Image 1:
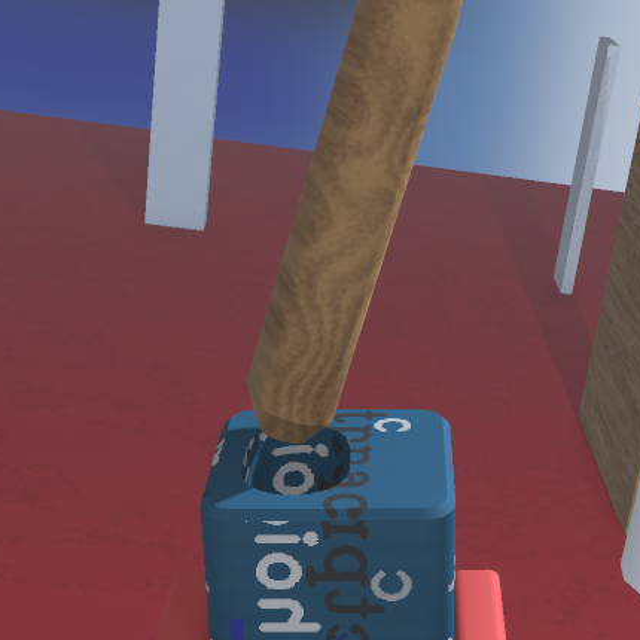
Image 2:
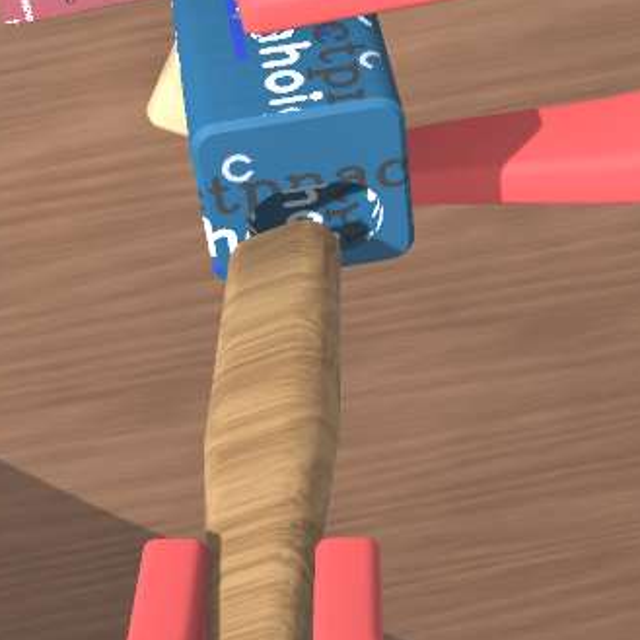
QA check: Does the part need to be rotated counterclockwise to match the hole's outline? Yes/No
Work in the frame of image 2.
No
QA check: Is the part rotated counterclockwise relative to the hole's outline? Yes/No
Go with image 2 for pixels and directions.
Yes
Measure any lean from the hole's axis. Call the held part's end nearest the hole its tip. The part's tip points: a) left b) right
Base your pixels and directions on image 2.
b
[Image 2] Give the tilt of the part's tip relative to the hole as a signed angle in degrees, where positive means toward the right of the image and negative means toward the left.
+5.7°
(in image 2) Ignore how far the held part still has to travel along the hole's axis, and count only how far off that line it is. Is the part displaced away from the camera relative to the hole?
Yes
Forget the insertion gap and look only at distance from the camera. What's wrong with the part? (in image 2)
Too far from the camera.
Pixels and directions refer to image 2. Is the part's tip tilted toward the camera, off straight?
No.
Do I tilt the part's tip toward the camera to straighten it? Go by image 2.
Yes.
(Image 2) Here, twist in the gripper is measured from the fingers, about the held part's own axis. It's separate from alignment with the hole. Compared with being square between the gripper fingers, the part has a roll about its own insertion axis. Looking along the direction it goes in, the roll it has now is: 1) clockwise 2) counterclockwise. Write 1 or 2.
2
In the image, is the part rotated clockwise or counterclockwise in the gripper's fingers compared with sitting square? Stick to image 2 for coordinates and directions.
counterclockwise
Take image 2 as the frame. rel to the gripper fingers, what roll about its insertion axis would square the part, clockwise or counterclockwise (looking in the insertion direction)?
clockwise
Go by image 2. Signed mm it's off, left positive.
5 mm
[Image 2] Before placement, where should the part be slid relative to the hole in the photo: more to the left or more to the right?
It should be slid more to the right.
